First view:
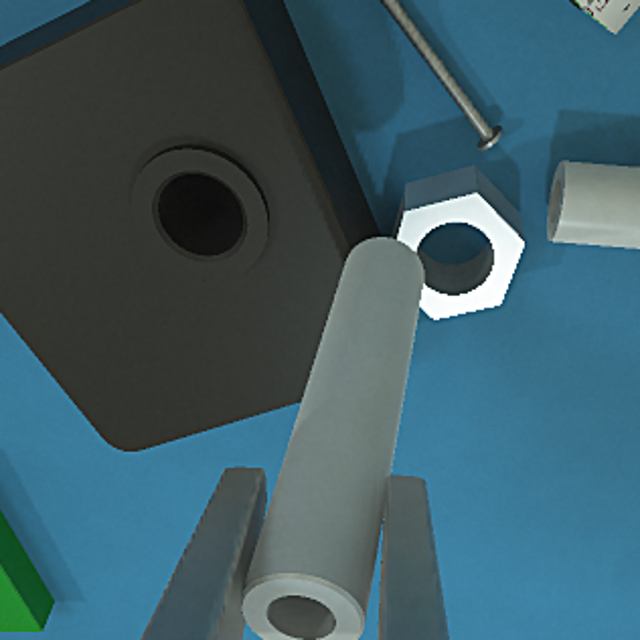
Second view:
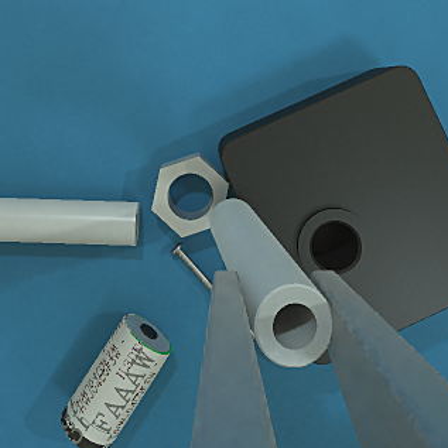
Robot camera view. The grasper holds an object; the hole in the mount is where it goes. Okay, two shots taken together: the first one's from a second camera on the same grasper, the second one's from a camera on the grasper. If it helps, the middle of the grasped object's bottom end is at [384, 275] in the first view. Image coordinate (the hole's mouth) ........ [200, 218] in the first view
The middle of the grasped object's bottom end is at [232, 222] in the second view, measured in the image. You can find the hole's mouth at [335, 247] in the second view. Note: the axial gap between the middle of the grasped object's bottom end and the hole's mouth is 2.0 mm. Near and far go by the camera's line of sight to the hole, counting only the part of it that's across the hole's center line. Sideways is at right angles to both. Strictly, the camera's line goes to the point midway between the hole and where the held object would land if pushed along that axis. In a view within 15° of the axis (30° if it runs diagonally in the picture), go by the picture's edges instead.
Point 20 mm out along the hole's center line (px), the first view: [181, 261]
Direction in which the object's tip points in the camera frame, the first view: [0.13, -0.71, 0.70]
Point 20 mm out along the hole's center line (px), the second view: [348, 261]
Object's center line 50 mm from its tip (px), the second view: [254, 258]
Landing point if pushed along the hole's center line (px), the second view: [232, 221]
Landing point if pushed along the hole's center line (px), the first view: [384, 271]
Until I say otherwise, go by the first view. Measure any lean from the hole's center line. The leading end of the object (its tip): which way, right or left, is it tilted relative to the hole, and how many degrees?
Right, 5°
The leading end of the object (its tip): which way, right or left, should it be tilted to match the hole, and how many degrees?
Left, 5°
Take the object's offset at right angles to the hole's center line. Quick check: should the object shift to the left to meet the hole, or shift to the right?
It should shift to the left.
